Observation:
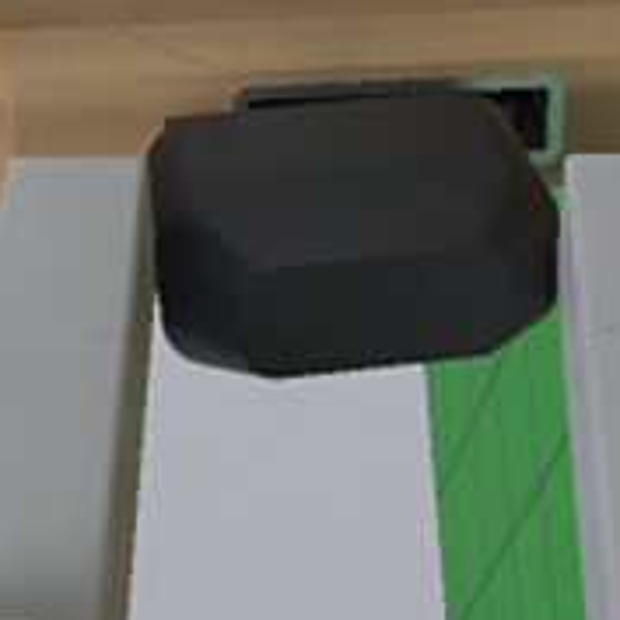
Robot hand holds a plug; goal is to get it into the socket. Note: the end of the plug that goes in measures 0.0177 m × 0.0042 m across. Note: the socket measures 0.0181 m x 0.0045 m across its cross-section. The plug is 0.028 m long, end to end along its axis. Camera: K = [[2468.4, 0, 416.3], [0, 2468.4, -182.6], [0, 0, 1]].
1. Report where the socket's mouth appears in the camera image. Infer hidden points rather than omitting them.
(398, 125)
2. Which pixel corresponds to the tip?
(315, 135)
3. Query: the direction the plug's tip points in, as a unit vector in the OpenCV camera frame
[-0.15, -0.19, 0.97]
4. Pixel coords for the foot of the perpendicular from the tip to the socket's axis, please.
(400, 135)
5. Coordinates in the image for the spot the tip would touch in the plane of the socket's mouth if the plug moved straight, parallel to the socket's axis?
(314, 125)
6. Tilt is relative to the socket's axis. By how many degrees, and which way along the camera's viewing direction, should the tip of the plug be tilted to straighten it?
13° toward the camera
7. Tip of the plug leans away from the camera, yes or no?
Yes
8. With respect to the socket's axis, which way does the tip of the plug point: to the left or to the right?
left
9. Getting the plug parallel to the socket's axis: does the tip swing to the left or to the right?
right
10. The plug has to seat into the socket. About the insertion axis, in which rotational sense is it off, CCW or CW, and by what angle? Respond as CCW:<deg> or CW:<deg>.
CCW:2
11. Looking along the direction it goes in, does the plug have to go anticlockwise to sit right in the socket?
No
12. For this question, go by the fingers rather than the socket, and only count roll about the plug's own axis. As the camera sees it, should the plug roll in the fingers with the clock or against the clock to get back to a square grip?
with the clock
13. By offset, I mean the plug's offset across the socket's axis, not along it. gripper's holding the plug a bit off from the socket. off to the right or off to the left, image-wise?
to the left
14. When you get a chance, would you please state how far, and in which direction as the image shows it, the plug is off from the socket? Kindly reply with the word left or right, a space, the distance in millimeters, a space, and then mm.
left 5.0 mm
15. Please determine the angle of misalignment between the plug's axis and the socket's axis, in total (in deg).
14 deg
